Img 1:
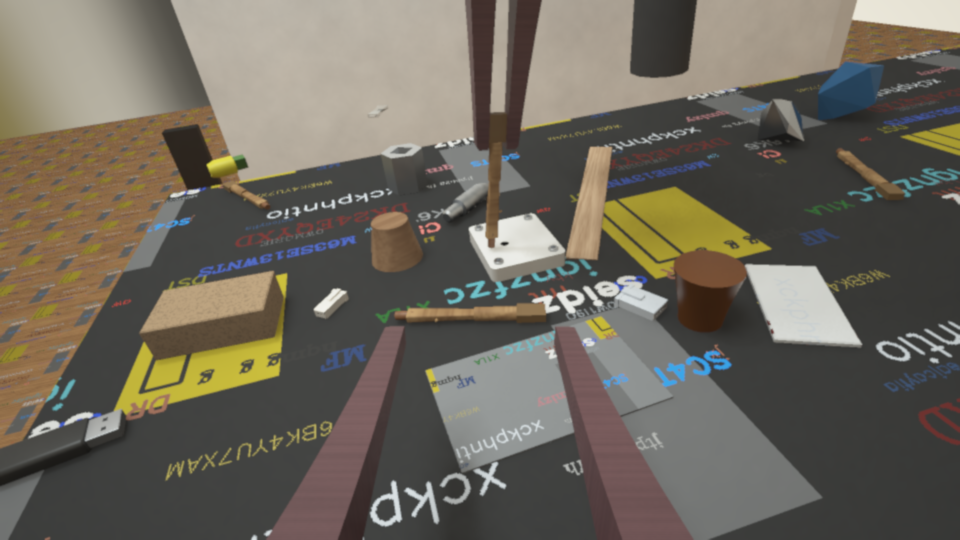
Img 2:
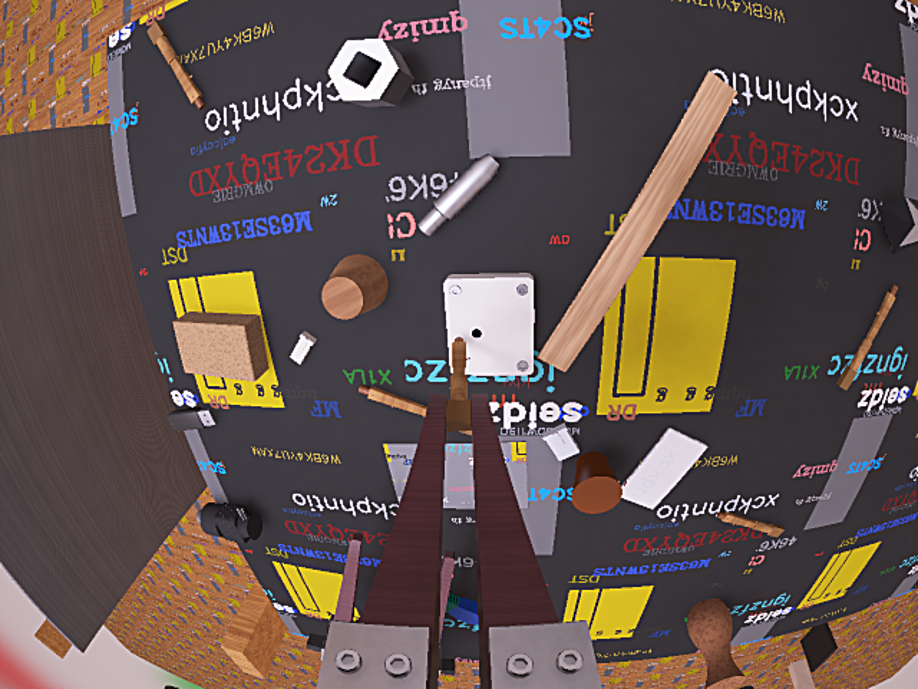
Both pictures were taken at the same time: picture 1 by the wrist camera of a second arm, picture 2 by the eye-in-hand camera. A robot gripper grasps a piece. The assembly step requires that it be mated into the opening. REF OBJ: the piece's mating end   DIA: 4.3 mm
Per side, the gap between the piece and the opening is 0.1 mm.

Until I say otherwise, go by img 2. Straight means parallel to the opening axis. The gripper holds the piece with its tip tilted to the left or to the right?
The tip is tilted to the left.
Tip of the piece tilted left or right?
Left
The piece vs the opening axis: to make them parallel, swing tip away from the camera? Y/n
no
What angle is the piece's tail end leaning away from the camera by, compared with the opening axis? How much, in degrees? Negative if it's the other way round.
-2.0
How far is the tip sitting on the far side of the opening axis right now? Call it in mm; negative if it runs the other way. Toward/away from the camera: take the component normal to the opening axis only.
5
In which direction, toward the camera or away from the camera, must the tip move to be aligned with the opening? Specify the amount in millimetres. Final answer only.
toward, 5 mm
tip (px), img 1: [491, 246]
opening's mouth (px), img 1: [504, 243]
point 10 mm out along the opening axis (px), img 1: [503, 228]
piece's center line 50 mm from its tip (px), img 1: [495, 160]
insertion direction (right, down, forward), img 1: [0.10, 0.83, 0.55]
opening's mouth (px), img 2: [476, 333]
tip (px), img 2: [458, 340]
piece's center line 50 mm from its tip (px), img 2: [458, 391]
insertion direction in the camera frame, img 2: [0.13, -0.41, 0.90]
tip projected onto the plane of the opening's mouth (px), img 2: [459, 338]
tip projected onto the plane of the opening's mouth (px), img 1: [491, 249]
